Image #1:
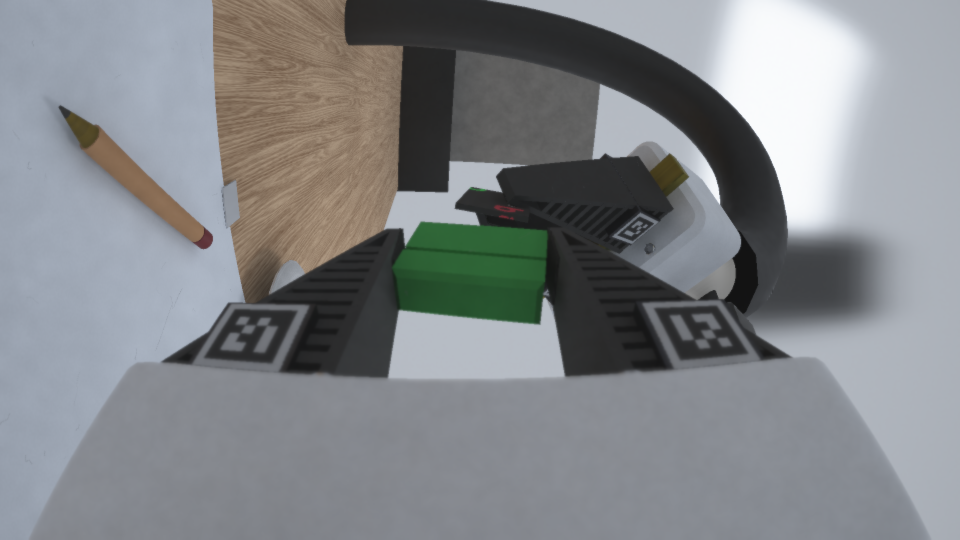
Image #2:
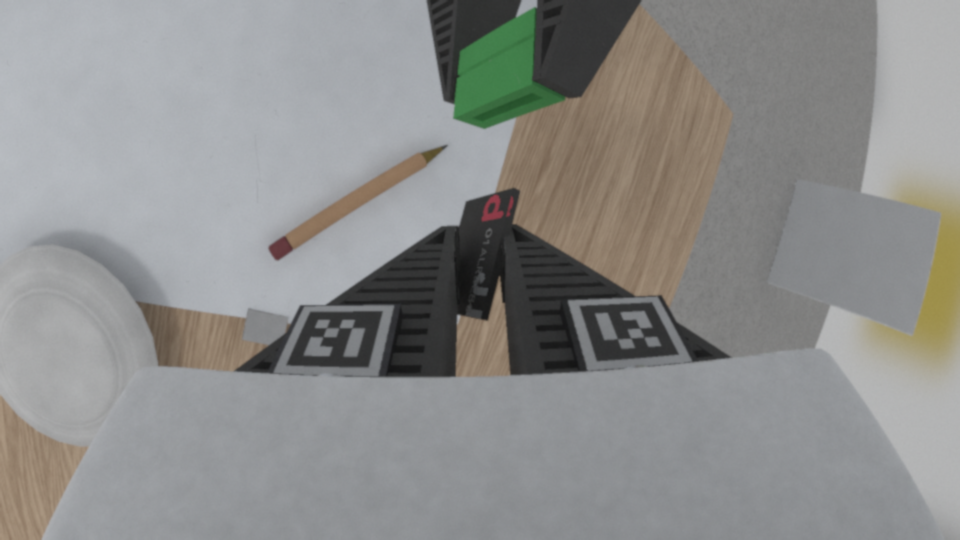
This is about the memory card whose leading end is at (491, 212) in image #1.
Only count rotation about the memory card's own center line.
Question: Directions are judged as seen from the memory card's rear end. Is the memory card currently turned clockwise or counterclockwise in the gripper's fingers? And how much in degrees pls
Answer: clockwise, 31 degrees

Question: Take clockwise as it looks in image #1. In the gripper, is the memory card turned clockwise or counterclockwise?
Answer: counterclockwise
